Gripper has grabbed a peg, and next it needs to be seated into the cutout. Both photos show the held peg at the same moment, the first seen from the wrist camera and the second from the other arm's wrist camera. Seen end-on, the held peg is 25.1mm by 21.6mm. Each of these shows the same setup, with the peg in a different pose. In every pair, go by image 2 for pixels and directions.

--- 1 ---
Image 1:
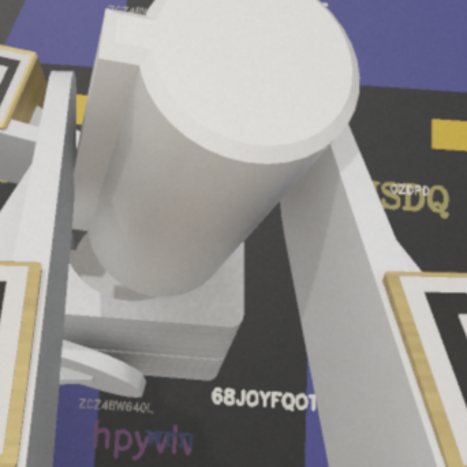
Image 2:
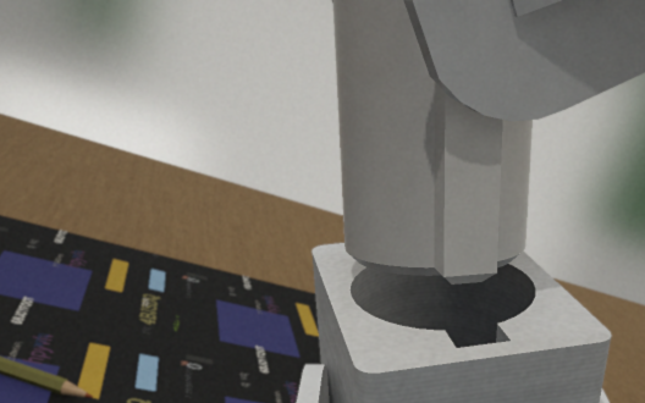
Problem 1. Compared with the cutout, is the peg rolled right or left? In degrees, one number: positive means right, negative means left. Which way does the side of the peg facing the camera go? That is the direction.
-1.7
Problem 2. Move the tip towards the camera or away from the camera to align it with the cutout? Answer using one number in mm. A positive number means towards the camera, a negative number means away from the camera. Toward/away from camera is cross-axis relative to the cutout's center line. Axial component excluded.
3.6
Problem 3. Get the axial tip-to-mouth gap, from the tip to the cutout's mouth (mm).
2.5

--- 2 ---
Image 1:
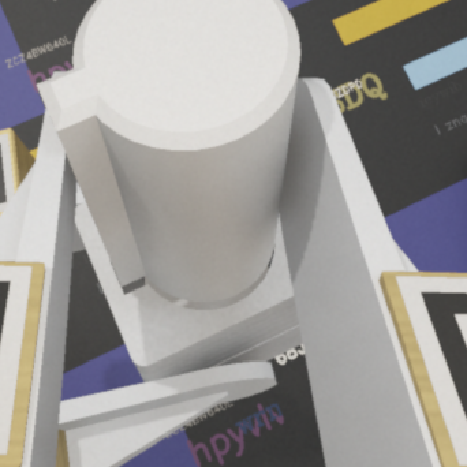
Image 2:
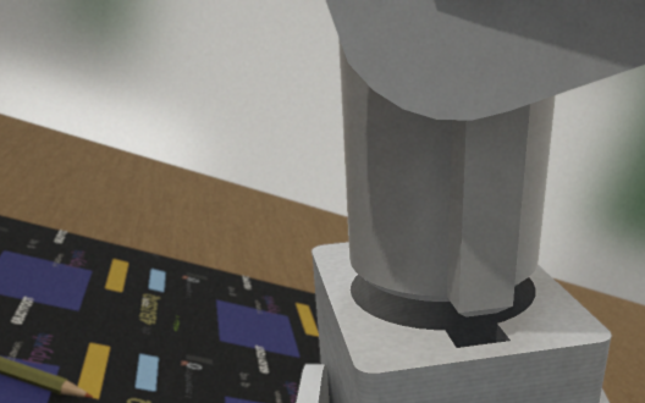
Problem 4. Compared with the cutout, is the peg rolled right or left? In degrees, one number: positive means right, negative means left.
0.0
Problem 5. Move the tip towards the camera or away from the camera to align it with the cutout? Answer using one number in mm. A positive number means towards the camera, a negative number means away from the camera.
0.0
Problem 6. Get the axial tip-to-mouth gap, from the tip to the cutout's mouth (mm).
2.7

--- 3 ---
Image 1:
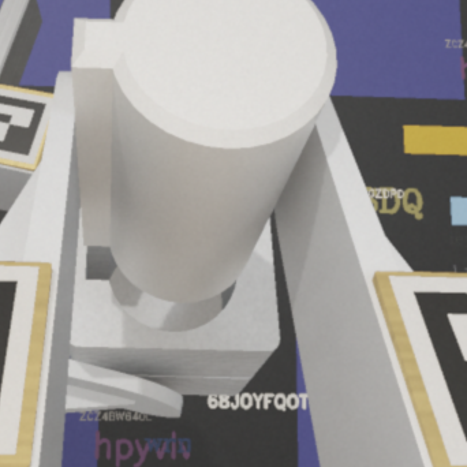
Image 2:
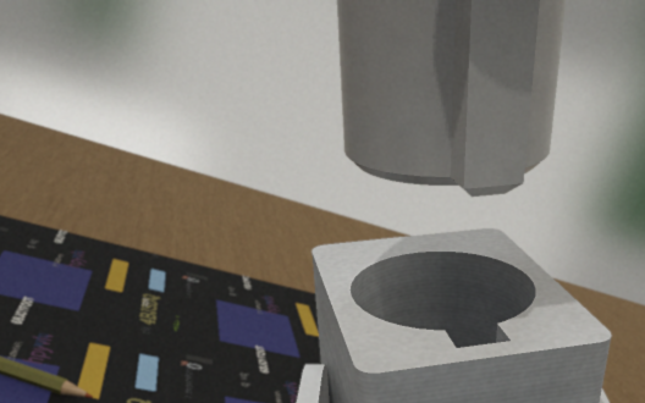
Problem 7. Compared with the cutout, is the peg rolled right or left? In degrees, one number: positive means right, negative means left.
0.0
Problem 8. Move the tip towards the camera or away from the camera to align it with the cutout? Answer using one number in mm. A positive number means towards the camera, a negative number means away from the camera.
0.0
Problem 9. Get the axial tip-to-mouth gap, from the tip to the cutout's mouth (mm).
15.0

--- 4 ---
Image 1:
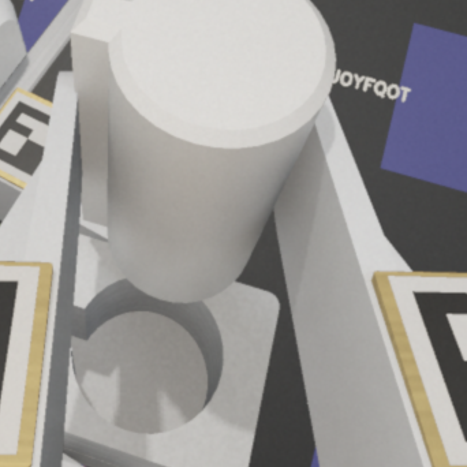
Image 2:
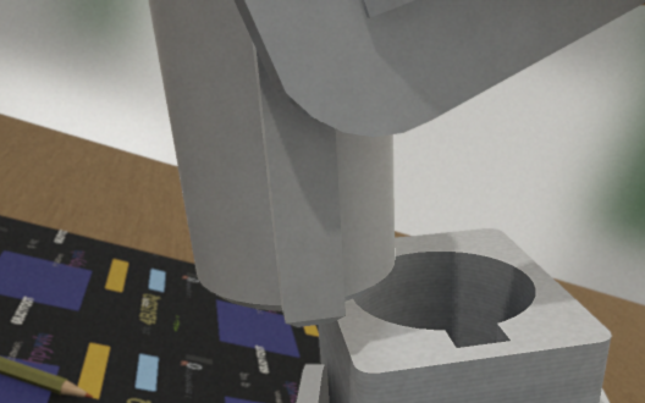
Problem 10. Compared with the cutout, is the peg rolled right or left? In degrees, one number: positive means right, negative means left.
0.3
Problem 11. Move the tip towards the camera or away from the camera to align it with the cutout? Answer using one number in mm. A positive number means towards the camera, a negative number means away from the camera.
-3.5
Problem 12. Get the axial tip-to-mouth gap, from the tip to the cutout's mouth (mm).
4.0

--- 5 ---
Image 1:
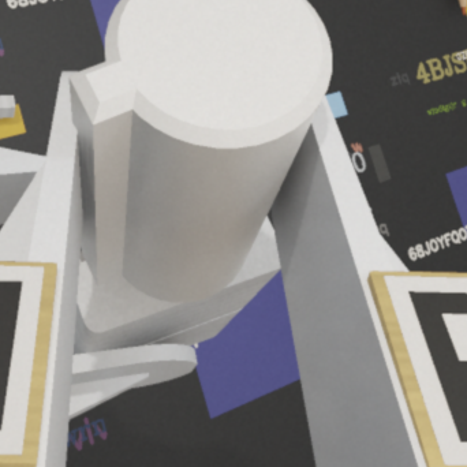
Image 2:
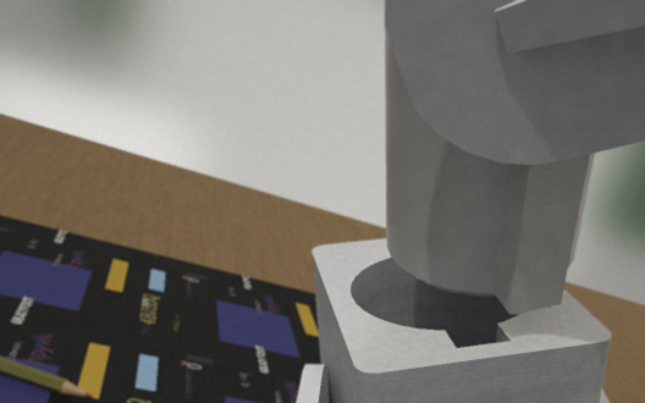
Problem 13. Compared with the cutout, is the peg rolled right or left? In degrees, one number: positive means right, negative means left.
3.6
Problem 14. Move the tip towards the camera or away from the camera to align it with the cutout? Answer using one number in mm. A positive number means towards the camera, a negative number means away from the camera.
1.3
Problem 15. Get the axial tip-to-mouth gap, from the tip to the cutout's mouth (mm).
4.2

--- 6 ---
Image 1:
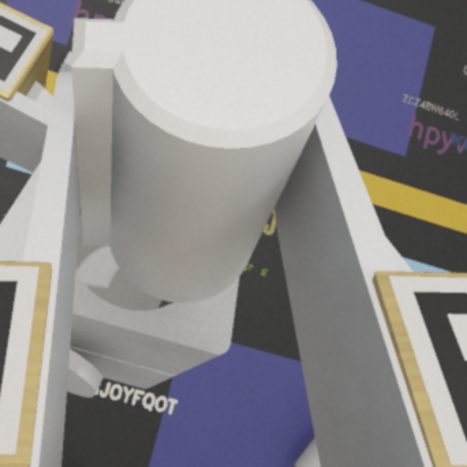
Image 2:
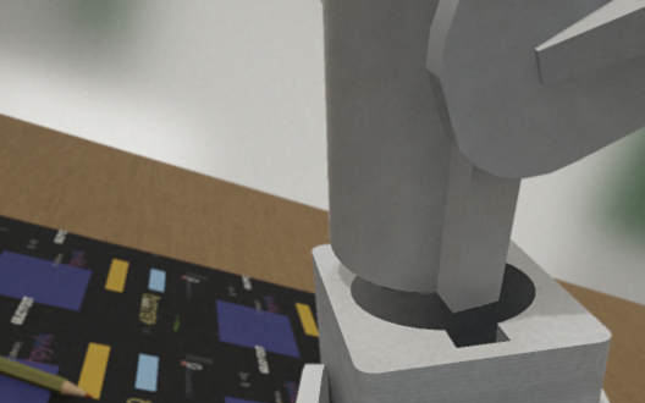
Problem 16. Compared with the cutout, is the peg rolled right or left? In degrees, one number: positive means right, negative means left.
10.8
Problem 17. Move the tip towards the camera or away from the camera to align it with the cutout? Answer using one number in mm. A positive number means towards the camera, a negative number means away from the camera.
5.0
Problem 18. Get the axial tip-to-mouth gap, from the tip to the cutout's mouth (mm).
3.2
